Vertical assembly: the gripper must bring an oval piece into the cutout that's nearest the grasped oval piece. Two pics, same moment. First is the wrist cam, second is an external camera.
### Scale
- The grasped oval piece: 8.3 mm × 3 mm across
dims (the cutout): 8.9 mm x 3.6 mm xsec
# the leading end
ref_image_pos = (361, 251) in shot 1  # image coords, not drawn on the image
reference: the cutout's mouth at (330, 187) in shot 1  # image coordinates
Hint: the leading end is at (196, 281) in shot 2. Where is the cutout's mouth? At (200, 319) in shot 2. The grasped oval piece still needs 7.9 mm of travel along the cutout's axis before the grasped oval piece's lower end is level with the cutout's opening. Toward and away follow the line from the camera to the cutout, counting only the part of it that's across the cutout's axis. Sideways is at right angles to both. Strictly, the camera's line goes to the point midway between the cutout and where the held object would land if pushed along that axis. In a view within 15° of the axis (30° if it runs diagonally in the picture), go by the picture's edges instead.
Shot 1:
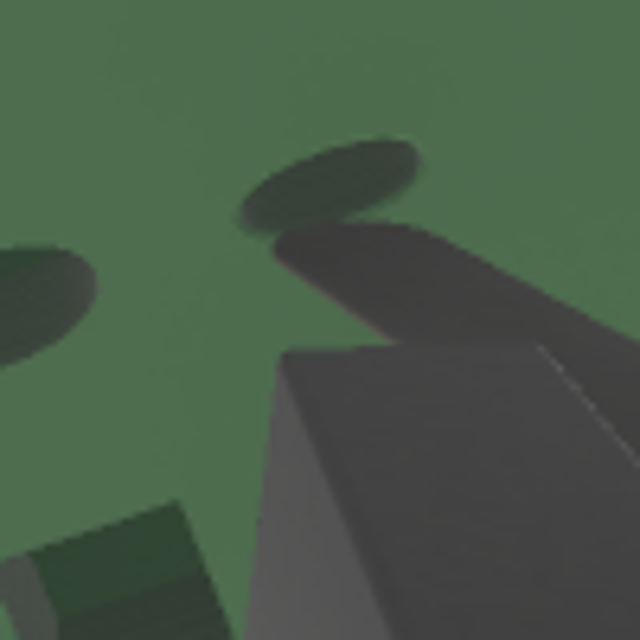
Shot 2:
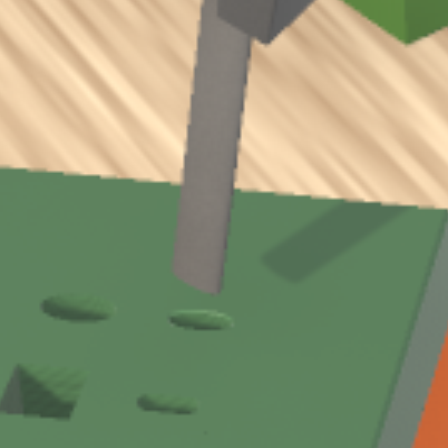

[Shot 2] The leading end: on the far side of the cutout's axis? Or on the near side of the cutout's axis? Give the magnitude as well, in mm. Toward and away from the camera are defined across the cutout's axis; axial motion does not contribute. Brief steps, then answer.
Shot 2: leading end at (196, 281), cutout at (200, 319)
Shot 1: leading end at (361, 251), cutout at (330, 187)
Let g be the gap along the axis, d the offset away from shot 2's camera, and s the offset to the right in shot 2
s ≈ -0.1 mm
In shot 2 it looks 5.2 mm out along the axis: 0.77 g + 0.63 d = 5.2
In shot 1 it looks 3.3 mm out along the axis: 0.26 g - 0.91 d - 0.32 s = 3.3
Solving: g = 7.9 mm, d = -1.3 mm
Answer: Near side, 1.3 mm
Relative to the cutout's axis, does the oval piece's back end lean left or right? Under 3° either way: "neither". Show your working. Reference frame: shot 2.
Leading end at (196, 281)
30 mm back along its center line: (218, 97)
If it were straight, that would be at (179, 103)
The difference has a component of 38.7 px right
At about 7.64 px/mm, that's 38.7 / 7.64 = 5.1 mm
Its back end leans asin(5.1 / 30) = 10° that way, so its leading end points left
Answer: Right
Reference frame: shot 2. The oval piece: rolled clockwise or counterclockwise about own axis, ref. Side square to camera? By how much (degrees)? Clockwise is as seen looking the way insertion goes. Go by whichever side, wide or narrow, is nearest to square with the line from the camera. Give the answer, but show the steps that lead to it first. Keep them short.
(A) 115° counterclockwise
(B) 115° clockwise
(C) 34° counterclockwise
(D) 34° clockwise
Across its leading end, its midline runs from (173, 269) to (219, 294)
Square to the camera, that would run from (166, 278) to (225, 284)
So it's rolled about 34° clockwise
Answer: D
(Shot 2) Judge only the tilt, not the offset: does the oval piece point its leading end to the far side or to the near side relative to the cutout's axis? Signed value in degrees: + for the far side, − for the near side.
-2
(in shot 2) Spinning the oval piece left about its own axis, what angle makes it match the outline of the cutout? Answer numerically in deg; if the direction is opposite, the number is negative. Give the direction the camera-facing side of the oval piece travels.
-24
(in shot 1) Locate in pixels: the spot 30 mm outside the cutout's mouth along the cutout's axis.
(394, 372)
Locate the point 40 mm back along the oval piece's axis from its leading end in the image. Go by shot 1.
(606, 402)
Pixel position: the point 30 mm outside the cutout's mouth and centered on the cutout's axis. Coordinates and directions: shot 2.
(184, 145)
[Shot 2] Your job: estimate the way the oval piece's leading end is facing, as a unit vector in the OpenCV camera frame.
[-0.17, 0.82, 0.54]
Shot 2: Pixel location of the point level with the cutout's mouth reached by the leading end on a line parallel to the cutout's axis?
(200, 326)
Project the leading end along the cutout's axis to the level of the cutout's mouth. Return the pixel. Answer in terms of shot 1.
(346, 209)
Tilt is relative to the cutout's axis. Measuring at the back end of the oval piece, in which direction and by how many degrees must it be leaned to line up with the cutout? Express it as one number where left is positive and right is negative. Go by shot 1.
+8°
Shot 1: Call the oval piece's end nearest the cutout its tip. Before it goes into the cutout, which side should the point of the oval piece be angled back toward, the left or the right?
It should be angled back toward the right.
